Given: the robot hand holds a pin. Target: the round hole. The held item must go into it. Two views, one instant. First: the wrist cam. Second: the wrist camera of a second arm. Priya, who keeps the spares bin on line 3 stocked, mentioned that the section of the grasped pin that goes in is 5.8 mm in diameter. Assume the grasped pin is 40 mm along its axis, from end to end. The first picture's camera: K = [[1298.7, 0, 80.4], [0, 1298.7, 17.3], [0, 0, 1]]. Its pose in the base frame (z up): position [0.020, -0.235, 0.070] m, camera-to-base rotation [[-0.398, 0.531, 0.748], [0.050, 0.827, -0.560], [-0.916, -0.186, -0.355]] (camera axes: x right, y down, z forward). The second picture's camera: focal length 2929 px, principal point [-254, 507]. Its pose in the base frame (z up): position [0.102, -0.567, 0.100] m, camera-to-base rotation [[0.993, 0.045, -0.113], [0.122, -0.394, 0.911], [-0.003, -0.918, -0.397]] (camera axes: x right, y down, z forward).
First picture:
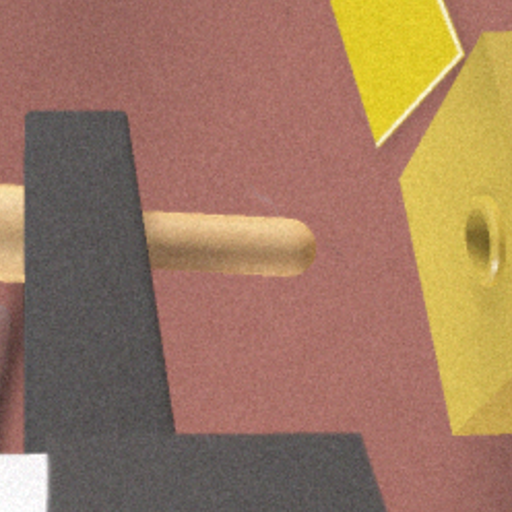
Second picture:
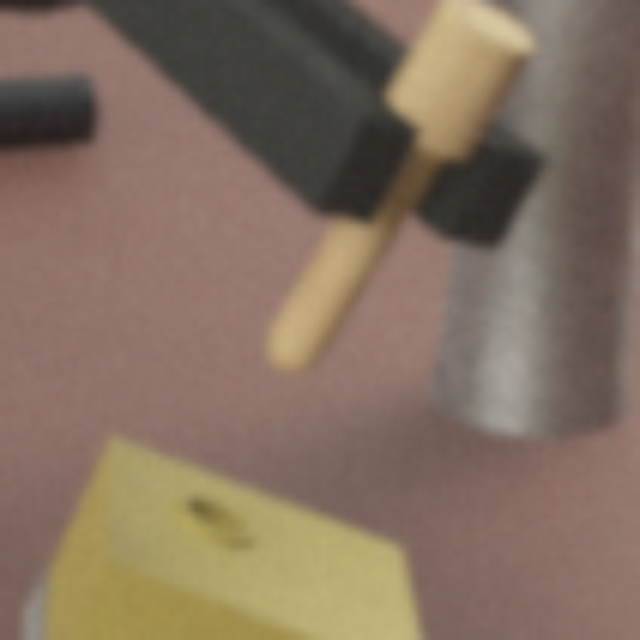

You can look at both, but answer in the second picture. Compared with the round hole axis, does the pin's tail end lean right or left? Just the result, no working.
right
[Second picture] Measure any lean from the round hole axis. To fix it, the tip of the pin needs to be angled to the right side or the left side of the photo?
It needs to be angled to the right side.
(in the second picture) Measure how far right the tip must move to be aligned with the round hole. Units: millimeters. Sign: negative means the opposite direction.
0.5
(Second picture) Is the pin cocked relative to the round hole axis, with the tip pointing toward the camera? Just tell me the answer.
no
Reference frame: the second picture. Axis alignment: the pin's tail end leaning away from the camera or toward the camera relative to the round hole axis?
toward
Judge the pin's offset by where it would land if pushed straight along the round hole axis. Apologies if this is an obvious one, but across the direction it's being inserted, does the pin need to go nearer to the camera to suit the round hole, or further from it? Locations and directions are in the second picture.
nearer
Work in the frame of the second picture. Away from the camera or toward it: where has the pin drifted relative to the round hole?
Away from it
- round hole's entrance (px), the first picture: [477, 240]
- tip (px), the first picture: [315, 248]
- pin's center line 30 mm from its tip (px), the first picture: [21, 233]
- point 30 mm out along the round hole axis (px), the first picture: [189, 246]
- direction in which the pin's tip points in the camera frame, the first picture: [1.00, 0.04, -0.04]
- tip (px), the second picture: [283, 366]
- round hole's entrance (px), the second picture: [217, 515]
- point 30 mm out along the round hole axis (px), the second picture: [341, 257]
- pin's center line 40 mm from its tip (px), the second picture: [488, 24]
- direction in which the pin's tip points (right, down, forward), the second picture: [-0.39, 0.77, 0.51]
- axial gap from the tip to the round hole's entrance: 17.2 mm
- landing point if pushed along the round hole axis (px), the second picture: [213, 511]
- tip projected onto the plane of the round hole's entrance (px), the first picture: [480, 245]
